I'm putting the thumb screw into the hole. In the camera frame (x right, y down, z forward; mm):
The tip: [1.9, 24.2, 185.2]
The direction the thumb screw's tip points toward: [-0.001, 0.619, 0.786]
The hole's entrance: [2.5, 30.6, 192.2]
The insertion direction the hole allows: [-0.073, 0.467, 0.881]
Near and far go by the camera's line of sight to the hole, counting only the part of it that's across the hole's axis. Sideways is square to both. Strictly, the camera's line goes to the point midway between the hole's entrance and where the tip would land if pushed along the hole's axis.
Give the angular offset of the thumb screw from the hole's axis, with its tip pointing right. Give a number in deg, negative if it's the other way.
6
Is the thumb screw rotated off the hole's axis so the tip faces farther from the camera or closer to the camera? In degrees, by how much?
9 degrees closer
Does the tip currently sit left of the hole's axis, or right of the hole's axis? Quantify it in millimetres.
1.9 mm left
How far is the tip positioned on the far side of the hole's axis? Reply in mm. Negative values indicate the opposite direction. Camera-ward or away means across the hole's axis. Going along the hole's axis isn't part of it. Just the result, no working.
2.0
